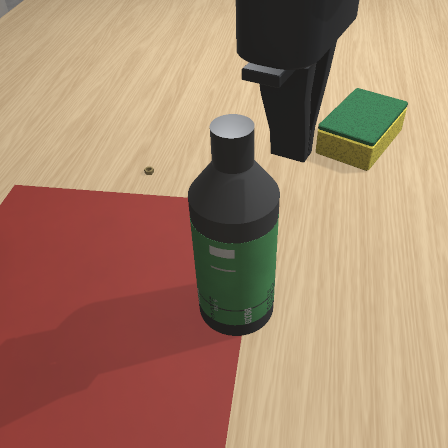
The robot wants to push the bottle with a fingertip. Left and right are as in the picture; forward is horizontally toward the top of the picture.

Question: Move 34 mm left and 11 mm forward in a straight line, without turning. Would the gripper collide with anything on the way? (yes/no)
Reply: yes
